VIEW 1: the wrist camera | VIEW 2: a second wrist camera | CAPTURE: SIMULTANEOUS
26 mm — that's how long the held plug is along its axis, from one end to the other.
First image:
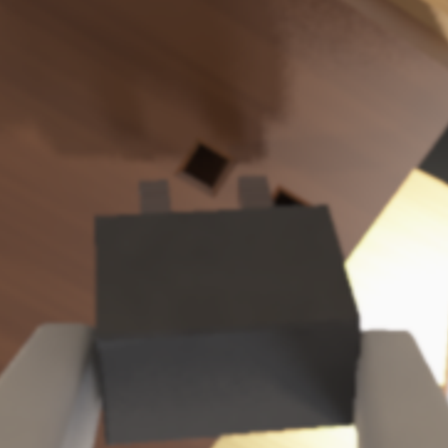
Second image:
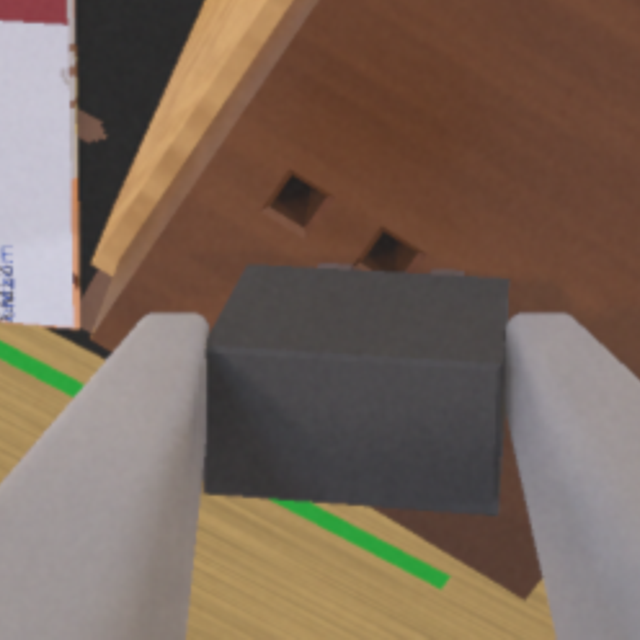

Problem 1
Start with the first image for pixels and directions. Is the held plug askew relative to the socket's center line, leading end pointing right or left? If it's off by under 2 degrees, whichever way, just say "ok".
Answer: left
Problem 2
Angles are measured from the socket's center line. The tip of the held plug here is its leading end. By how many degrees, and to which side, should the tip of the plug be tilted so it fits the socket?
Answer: 5° to the right
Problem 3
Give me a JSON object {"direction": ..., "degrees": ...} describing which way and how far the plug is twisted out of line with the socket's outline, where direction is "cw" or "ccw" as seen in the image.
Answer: {"direction": "ccw", "degrees": 33}
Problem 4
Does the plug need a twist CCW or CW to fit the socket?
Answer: It needs a 33° twist CW.
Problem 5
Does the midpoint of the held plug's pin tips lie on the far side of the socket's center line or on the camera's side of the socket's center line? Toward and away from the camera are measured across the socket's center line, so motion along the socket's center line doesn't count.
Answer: camera's side
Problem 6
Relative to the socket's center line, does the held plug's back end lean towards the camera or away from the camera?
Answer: away
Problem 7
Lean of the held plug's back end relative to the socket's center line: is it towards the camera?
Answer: no
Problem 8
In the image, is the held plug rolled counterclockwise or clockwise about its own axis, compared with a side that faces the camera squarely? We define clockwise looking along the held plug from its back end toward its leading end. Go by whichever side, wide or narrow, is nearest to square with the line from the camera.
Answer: clockwise
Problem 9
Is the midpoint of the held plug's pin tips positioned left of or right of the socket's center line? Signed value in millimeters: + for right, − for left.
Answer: -3.6
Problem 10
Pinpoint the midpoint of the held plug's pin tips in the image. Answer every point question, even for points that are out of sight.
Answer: (203, 190)
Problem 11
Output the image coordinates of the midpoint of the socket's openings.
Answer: (246, 191)
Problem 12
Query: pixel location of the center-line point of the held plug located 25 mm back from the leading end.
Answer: (230, 376)
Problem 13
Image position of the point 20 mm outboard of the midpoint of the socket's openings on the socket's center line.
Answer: (250, 298)
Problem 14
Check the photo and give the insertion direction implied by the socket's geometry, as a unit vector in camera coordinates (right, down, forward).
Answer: [-0.06, -0.47, 0.88]
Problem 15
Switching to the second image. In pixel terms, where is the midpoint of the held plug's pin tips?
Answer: (391, 283)
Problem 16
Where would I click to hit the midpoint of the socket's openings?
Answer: (343, 232)
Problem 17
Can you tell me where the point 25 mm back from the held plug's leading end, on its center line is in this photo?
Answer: (351, 425)
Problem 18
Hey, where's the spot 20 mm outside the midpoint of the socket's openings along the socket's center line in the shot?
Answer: (332, 364)
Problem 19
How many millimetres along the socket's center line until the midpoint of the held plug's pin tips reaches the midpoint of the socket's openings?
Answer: 4.3 mm
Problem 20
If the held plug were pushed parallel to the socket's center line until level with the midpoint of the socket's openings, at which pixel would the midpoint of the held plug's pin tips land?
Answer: (391, 257)
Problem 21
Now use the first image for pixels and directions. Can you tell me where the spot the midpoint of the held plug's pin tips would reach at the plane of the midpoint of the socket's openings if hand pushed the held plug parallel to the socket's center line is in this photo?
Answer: (204, 171)
